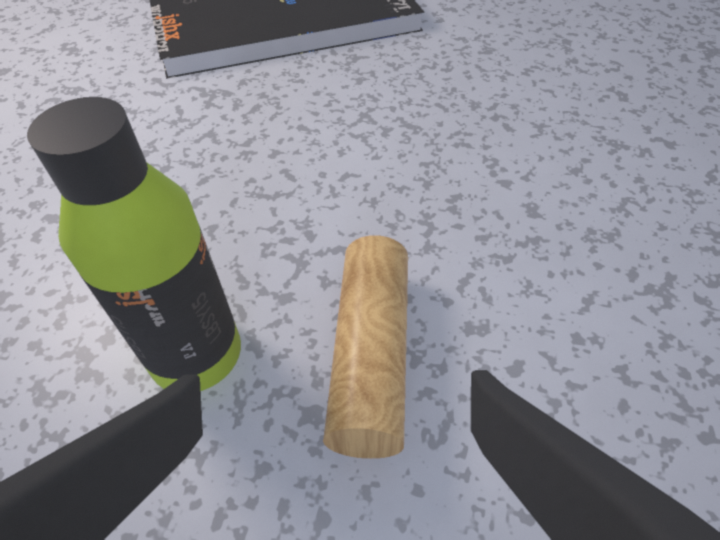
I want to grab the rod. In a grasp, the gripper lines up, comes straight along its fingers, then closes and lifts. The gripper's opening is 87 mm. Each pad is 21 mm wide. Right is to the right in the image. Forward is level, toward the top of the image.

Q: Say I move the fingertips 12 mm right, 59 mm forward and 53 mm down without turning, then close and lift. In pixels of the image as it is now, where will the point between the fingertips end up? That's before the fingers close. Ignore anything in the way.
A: [370, 335]

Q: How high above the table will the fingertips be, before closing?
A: 13 mm

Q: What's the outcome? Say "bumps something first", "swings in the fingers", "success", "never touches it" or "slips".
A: success
